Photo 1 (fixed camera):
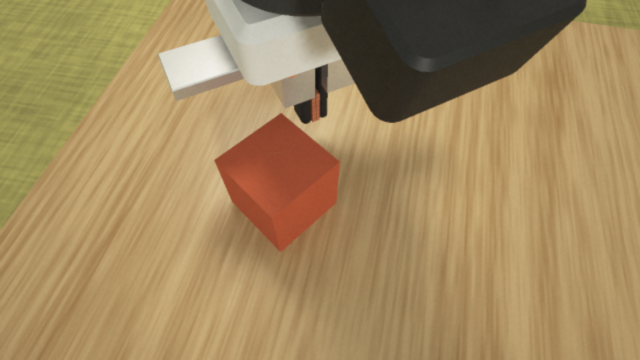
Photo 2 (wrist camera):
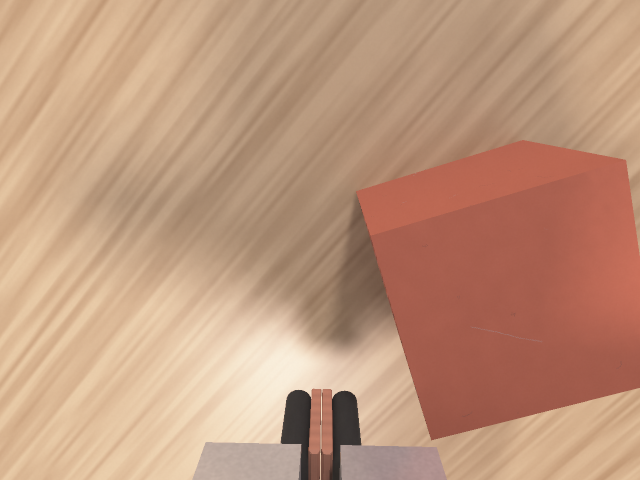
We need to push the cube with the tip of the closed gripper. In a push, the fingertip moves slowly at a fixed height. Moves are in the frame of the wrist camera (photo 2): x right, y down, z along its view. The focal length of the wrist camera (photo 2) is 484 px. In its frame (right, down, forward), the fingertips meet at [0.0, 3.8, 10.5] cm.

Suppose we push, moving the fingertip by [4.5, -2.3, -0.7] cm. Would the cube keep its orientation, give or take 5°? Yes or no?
No

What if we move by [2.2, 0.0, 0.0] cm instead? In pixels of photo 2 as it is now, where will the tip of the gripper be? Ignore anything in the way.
[421, 416]

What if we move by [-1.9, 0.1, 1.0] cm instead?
[241, 404]
